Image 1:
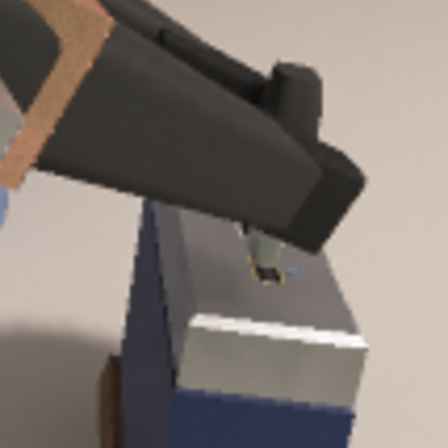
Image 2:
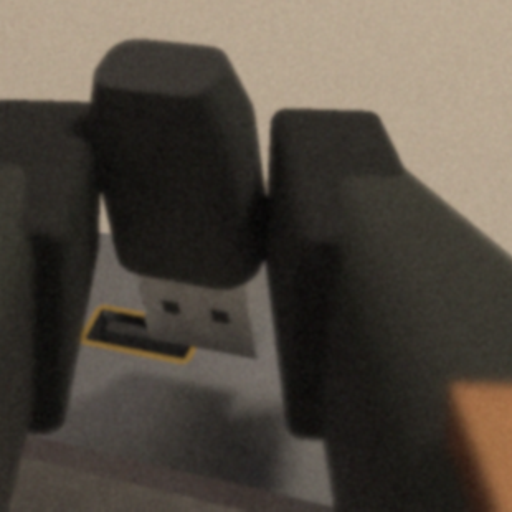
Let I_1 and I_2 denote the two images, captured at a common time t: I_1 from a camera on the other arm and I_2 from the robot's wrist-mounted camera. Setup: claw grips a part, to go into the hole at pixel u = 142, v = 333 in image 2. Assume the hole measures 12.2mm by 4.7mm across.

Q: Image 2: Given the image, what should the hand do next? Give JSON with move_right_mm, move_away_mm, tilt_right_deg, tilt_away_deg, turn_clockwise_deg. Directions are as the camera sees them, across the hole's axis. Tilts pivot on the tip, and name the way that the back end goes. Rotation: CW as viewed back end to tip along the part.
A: {"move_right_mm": -7.1, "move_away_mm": 7.9, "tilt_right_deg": 0, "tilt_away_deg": 0, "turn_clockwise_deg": 0}
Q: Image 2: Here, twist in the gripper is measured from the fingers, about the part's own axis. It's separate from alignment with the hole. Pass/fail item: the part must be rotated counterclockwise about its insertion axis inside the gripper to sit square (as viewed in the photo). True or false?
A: True
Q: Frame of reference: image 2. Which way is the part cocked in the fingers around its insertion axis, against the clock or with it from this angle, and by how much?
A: With the clock, 20°
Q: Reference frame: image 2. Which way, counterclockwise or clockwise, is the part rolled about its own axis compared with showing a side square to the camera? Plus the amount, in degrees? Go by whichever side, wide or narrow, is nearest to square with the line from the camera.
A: Clockwise, 29°
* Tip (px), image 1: [261, 256]
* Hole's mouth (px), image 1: [266, 269]
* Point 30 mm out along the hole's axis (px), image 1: [296, 117]
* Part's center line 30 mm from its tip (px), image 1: [293, 95]
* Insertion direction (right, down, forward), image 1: [-0.20, 0.88, 0.44]
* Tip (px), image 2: [210, 333]
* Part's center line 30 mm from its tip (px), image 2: [167, 105]
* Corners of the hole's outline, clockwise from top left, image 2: [101, 308], [200, 327], [185, 360], [84, 339]
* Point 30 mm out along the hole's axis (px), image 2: [93, 122]
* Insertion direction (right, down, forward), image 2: [0.12, 0.83, 0.54]
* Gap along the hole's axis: 6 mm
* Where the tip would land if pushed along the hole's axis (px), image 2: [217, 372]
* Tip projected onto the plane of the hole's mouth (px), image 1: [255, 286]
